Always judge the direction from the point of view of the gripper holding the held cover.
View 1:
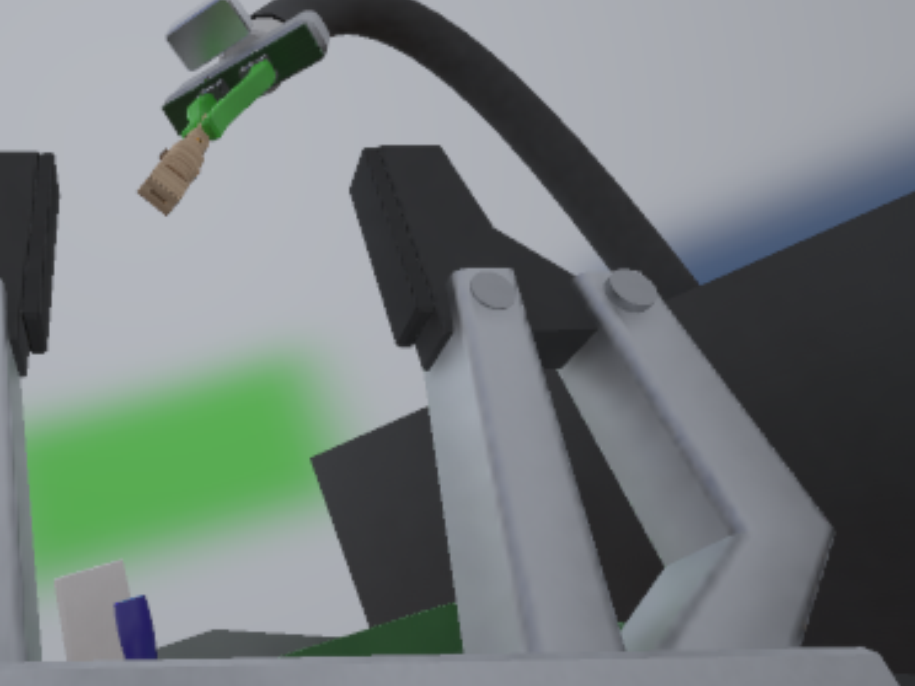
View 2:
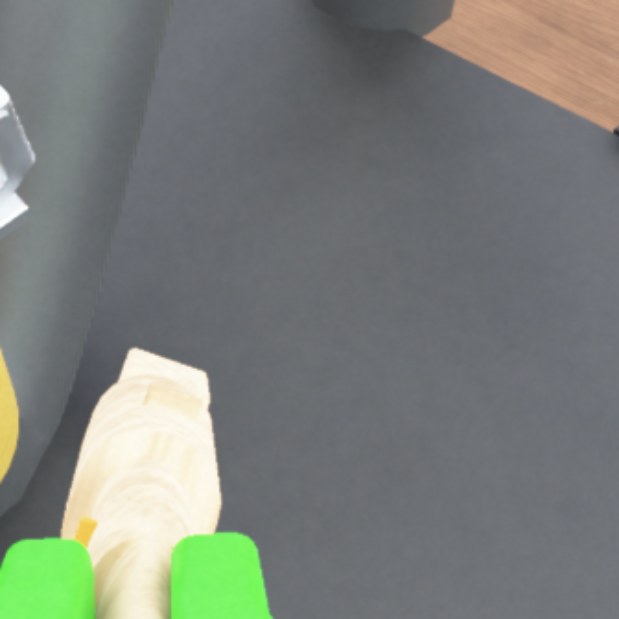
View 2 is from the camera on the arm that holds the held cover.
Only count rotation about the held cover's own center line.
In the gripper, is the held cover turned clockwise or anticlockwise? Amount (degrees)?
Clockwise, 21 degrees
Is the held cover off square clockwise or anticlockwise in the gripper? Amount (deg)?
Clockwise, 21 degrees
